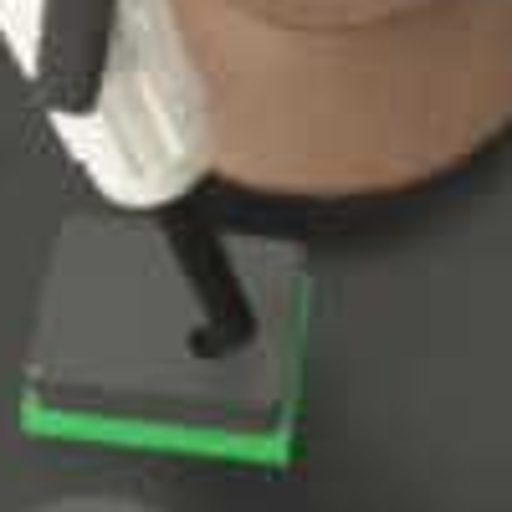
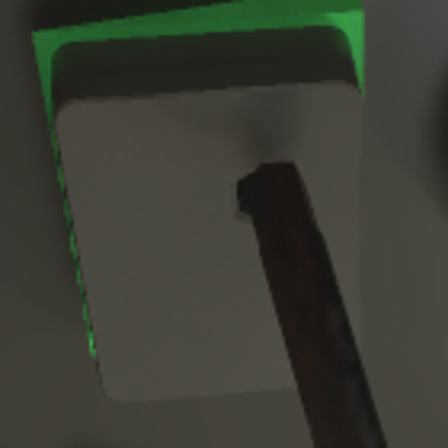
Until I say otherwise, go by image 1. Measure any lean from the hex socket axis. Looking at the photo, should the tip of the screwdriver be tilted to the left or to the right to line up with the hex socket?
To the left.
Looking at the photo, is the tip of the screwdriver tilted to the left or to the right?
To the right.
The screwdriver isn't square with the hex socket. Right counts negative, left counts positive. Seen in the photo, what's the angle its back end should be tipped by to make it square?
-14°
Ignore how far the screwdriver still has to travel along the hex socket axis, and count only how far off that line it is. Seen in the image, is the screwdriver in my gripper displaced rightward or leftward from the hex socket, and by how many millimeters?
Rightward, 5.0 mm
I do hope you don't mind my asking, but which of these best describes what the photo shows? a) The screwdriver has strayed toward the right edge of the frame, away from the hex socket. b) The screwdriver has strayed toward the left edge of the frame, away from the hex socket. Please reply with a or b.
a
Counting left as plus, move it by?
5.0 mm
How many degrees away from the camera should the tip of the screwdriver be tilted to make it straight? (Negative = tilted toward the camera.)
-5°
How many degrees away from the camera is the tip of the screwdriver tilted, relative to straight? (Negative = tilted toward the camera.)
5°
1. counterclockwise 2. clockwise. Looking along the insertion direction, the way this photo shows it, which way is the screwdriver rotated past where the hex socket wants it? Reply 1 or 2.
1
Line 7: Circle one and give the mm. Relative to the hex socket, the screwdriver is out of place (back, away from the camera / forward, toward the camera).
Forward, toward the camera, 1.4 mm
